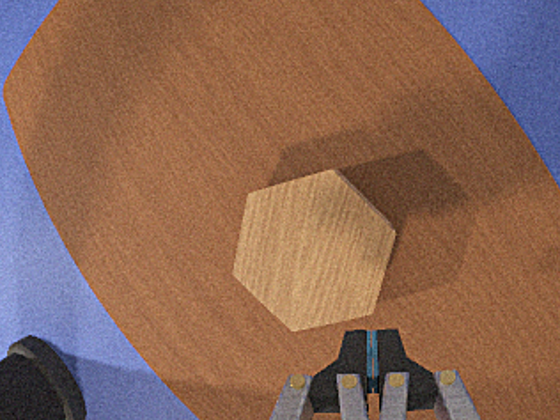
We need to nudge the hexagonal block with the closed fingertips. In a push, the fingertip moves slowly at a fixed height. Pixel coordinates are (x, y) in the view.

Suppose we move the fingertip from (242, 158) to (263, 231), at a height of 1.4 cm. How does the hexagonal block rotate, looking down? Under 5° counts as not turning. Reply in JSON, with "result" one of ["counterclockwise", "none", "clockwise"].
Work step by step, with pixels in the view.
In the view, it goes mostly down.
The center of mass is at (314, 249).
The push's line passes left of the center of mass.
Pushing down, left of the center of mass, turns it counterclockwise.
Answer: {"result": "counterclockwise"}
